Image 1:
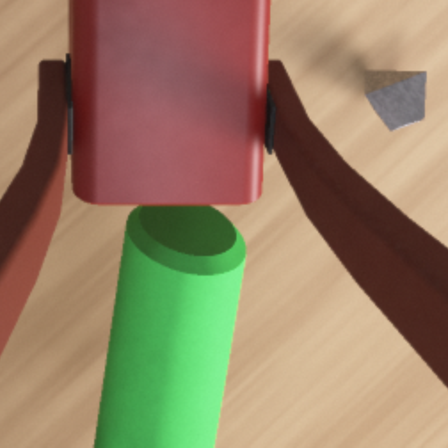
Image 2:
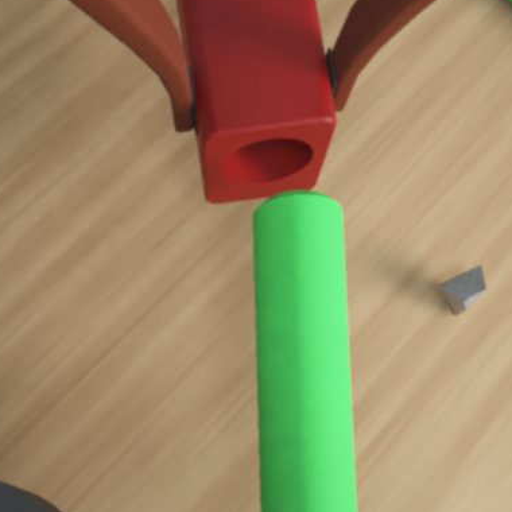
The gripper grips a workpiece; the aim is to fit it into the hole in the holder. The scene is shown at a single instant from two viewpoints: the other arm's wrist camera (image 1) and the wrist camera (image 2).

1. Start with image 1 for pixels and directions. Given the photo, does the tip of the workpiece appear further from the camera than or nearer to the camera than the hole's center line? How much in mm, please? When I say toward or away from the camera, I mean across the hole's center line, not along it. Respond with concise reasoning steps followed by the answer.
Image 1: leading end at (187, 224), hole at (158, 148)
Image 2: leading end at (296, 206), hole at (267, 162)
Let g be the gap along the axis, d the offset away from image 1's camera, and s the offset to the right in image 1
s ≈ 5.3 mm
In image 1 it looks 12.0 mm out along the axis: 0.86 g - 0.52 d + 0.01 s = 12.0
In image 2 it looks 11.1 mm out along the axis: 0.91 g + 0.42 d - 0.01 s = 11.1
Solving: g = 13.0 mm, d = -1.5 mm
Final answer: Nearer, 1.5 mm

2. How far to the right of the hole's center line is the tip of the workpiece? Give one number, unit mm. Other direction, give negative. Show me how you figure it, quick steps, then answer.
Leading end at (187, 224), hole at (158, 148)
Gap along the axis ≈ 13.0 mm
Pushed straight in, it lands at (189, 156)
Its miss has a component of 30.7 px to the right
Scale that way ≈ 5.81 px/mm
Offset = 30.7 / 5.81 = 5.3 mm
Final answer: 5.3

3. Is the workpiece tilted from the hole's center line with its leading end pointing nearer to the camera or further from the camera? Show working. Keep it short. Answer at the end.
Leading end at (187, 224)
30 mm back along its center line: (163, 378)
If it were straight, that would be at (182, 373)
The difference has a component of 8.0 px nearer to the camera
At about 4.49 px/mm, that's 8.0 / 4.49 = 1.8 mm
Its back end leans asin(1.8 / 30) = 3° that way, so its leading end points further from the camera
Final answer: Further
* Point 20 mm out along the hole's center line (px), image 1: (156, 251)
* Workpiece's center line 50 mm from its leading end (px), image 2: (304, 416)
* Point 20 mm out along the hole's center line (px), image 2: (279, 241)
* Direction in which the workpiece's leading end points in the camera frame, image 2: [-0.02, -0.99, 0.14]
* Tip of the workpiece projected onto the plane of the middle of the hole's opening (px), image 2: (288, 154)

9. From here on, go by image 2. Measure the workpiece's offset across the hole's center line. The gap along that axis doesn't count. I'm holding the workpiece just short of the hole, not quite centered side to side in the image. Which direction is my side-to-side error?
Rightward.
